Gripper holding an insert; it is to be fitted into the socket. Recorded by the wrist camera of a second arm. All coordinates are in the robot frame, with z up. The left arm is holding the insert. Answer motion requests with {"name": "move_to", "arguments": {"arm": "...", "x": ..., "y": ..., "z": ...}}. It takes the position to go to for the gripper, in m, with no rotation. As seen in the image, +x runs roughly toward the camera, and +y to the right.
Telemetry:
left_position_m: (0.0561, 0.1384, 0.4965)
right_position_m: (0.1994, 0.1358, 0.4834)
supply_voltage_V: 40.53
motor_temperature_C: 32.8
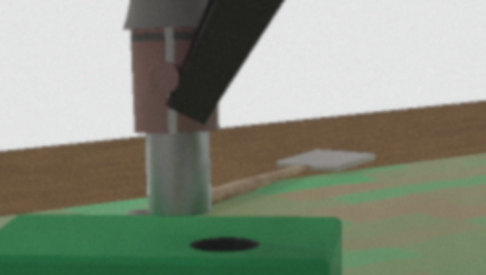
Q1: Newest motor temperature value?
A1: 32.8 C
